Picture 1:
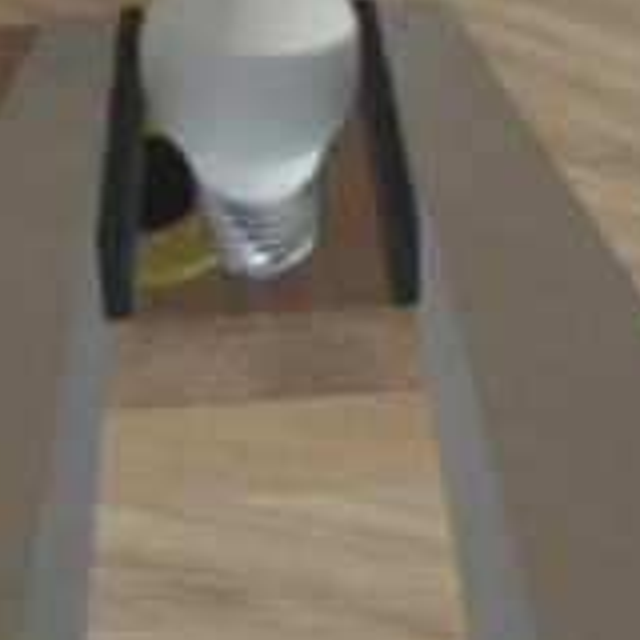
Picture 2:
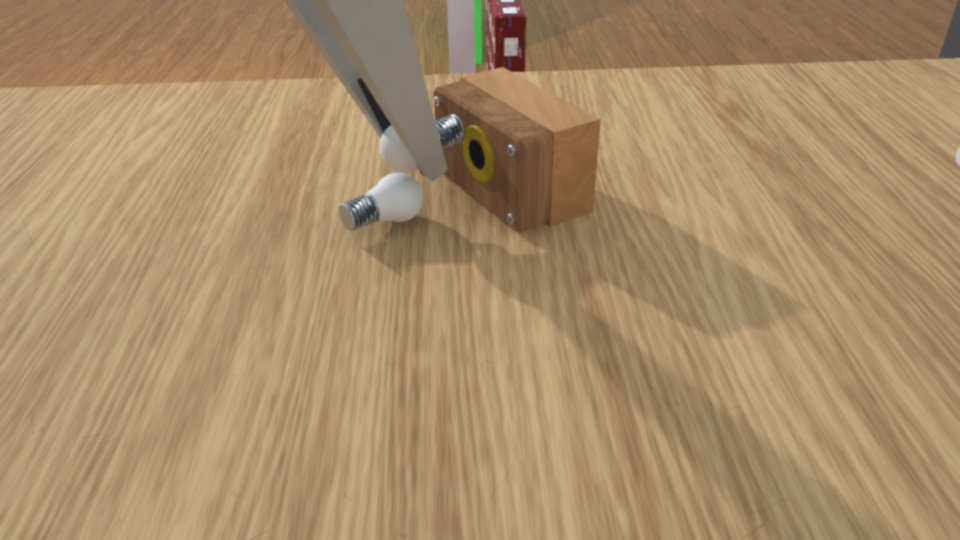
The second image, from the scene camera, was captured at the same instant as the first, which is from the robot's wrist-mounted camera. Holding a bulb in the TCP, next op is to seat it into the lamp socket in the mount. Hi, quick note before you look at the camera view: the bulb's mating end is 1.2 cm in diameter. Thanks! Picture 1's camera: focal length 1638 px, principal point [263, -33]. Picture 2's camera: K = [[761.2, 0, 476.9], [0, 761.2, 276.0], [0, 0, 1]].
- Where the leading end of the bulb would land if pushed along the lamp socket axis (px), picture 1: [257, 241]
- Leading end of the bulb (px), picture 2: [457, 128]
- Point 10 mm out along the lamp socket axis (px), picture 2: [455, 160]
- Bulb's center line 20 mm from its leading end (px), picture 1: [251, 94]
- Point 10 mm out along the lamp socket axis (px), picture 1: [142, 122]
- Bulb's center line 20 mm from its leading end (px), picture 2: [415, 143]

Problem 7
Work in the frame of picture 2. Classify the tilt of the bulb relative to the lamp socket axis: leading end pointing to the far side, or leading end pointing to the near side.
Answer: Far side

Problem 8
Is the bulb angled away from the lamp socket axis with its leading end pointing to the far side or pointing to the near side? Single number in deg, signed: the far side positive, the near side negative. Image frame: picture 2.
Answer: 2
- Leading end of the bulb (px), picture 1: [258, 227]
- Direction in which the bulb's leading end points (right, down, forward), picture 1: [0.03, 0.72, 0.70]

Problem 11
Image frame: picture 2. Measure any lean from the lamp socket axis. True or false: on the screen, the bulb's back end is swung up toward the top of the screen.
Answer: False

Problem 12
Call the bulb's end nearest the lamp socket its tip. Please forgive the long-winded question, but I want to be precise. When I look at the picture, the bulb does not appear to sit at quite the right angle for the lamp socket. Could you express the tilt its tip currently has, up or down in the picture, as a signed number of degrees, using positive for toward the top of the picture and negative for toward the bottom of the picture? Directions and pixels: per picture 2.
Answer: +4°
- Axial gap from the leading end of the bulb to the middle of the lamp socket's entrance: 2.4 mm
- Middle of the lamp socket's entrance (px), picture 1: [143, 182]

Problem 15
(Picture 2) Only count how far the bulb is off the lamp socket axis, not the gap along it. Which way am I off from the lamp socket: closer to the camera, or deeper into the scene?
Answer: Deeper into the scene.
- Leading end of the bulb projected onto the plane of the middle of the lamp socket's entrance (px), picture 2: [462, 126]
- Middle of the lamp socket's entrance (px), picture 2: [476, 154]

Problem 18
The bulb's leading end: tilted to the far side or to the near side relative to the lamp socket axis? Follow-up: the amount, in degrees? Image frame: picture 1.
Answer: 3 degrees to the near side

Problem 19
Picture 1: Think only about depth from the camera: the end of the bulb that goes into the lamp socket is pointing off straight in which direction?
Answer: Toward the camera

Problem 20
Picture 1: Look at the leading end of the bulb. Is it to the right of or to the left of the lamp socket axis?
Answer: Right

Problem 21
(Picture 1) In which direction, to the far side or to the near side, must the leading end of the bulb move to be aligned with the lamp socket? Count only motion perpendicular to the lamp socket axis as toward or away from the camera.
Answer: Far side

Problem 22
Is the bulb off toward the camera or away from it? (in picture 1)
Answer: toward
